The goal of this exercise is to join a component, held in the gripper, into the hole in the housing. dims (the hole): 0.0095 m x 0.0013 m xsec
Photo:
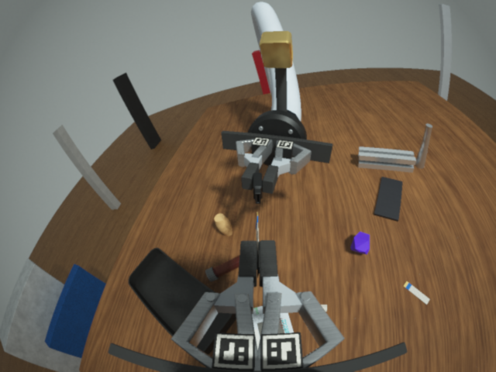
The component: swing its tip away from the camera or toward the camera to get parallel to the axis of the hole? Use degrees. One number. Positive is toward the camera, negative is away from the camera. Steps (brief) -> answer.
If it were straight, the component would be seen about 53° from end-on
It's seen about 46° from end-on
Its back end leans 53 - 46 = 7° toward the camera, so its tip points away from the camera
Answer: 7
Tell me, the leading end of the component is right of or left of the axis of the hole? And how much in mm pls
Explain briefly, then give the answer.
Tip at (256, 216), hole at (257, 198)
Gap along the axis ≈ 20.8 mm
Pushed straight in, it lands at (256, 194)
Its miss has a component of 1.5 px left
Scale that way ≈ 1.27 px/mm
Offset = 1.5 / 1.27 = 1.2 mm
Answer: 1.2 mm left
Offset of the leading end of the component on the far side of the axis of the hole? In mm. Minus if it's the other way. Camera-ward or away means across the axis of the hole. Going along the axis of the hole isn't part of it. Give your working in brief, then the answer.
Tip at (256, 216), hole at (257, 198)
Gap along the axis ≈ 20.8 mm
Pushed straight in, it lands at (256, 194)
Its miss has a component of 4.0 px toward the camera
Scale that way ≈ 0.86 px/mm
Offset = 4.0 / 0.86 = 4.7 mm
Answer: -4.7
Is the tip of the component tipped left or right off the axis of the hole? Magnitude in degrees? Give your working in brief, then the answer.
Tip at (256, 216)
30 mm back along its center line: (257, 251)
If it were straight, that would be at (257, 254)
The difference has a component of 0.7 px right
At about 1.62 px/mm, that's 0.7 / 1.62 = 0.4 mm
Its back end leans asin(0.4 / 30) = 1° that way, so its tip points left
Answer: 1 degree left
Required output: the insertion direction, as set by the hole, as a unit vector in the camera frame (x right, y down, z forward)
[0.02, -0.70, 0.71]
